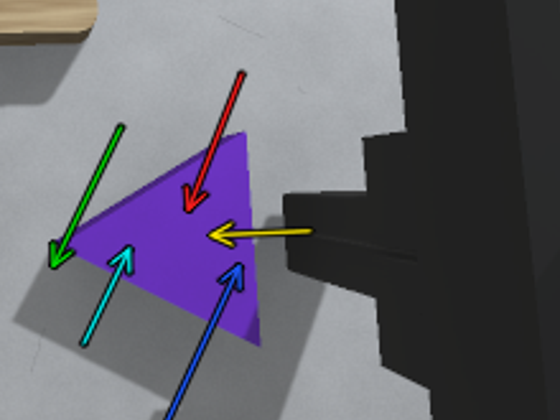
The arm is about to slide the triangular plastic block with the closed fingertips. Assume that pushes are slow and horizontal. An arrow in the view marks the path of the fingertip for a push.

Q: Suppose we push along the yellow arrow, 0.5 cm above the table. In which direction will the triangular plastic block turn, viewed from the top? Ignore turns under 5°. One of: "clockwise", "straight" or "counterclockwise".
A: straight
